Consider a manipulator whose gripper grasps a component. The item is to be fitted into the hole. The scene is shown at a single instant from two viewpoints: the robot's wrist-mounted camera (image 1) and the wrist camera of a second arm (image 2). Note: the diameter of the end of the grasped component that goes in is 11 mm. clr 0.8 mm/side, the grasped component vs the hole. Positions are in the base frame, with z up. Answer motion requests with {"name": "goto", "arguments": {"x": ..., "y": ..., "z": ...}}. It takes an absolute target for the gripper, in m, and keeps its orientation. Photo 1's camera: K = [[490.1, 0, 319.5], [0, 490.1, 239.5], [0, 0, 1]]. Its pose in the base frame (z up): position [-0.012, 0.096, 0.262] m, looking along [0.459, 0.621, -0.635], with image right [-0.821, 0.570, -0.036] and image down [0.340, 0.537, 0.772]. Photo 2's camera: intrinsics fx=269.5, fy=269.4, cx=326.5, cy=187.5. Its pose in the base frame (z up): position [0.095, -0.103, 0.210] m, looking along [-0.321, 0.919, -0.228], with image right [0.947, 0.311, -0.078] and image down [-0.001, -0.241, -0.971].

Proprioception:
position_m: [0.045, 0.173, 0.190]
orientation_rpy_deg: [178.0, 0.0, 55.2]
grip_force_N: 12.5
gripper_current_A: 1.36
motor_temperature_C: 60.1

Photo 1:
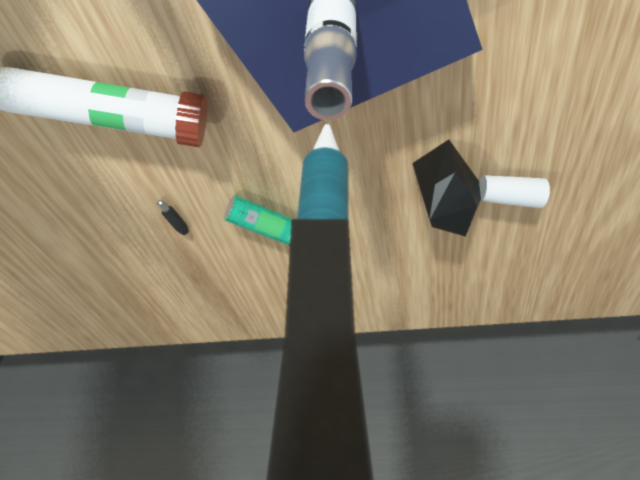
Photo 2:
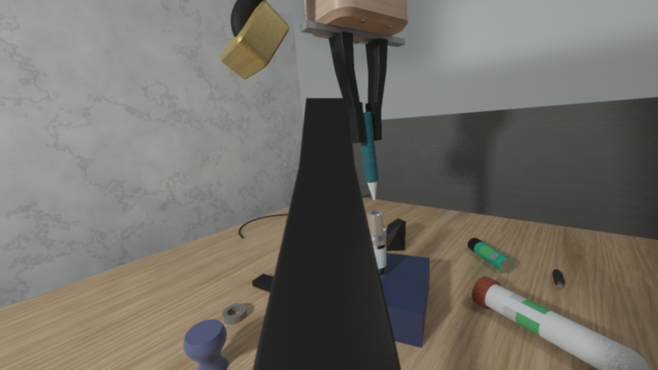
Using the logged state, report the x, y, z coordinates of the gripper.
[0.045, 0.173, 0.190]

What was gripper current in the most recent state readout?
1.36 A

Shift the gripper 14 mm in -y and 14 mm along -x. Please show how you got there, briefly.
Now at [0.045, 0.173, 0.190]
Move by [-0.014, -0.014, 0.000]
x: 0.045 - 0.014 = 0.031
y: 0.173 - 0.014 = 0.159
z: 0.190 + 0.000 = 0.190
Answer: {"name": "goto", "arguments": {"x": 0.031, "y": 0.159, "z": 0.190}}
